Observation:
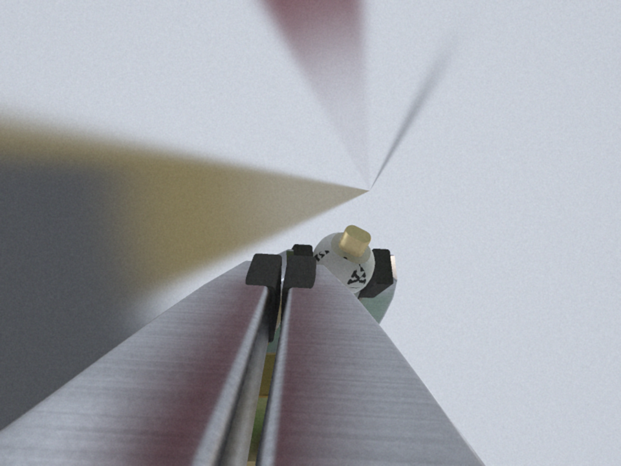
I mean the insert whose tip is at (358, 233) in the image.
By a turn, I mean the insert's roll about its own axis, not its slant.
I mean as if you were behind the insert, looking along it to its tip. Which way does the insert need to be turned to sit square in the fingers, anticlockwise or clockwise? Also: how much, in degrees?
clockwise, 30°
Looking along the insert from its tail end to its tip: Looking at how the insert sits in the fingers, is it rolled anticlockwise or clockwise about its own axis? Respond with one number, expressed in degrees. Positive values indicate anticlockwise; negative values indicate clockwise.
30
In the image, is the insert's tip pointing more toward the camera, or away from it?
toward
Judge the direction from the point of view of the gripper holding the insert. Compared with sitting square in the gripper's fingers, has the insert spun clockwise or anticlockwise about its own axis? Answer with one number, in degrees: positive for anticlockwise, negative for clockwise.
30
